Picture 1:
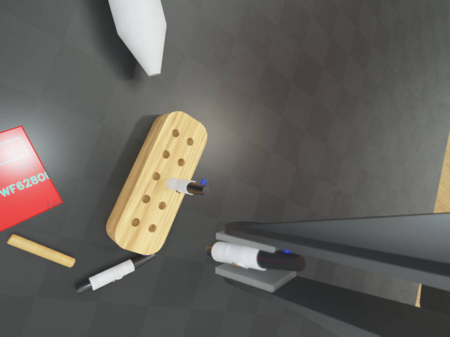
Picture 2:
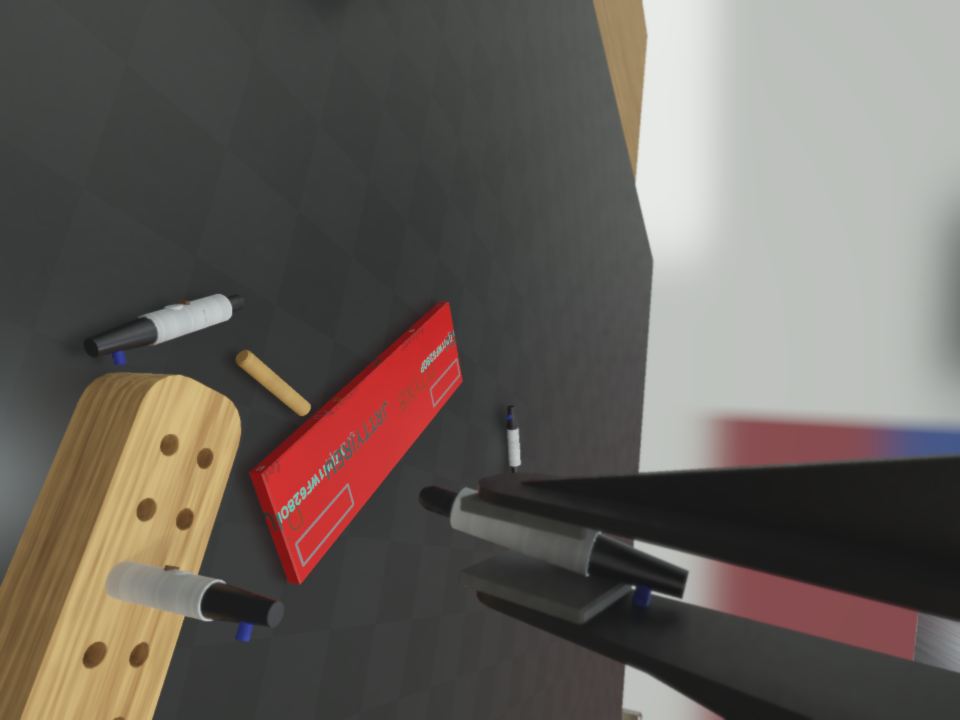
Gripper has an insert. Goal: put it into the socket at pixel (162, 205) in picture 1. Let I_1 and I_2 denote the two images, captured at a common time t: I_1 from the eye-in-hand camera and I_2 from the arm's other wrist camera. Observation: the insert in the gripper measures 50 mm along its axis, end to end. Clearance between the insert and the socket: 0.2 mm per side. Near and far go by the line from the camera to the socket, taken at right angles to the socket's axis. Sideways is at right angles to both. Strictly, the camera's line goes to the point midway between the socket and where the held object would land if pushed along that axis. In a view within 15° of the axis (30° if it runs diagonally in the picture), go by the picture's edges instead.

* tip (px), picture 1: (208, 249)
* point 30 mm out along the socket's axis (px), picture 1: (184, 213)
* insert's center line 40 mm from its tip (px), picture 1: (276, 259)
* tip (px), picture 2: (422, 495)
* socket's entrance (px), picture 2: (147, 509)
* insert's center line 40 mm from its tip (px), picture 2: (627, 564)
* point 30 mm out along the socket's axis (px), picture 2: (252, 526)
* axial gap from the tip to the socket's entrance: 65.5 mm
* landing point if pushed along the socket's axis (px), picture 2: (172, 464)
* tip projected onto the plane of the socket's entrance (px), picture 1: (151, 220)

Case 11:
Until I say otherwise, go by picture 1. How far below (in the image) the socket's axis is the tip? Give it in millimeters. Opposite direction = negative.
+11.1

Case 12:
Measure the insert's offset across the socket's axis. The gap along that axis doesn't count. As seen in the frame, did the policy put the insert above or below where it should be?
Below

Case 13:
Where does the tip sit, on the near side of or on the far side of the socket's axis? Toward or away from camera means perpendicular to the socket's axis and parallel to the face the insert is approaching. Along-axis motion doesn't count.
near side

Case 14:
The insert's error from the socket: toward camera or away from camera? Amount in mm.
Toward camera, 2.4 mm.

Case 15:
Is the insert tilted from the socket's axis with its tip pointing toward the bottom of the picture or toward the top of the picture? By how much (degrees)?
down, 10°

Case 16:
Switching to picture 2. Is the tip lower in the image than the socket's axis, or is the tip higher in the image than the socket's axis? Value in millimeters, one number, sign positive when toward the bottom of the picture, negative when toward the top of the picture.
-10.7

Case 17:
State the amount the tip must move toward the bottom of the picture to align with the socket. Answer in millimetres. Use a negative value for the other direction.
+10.7
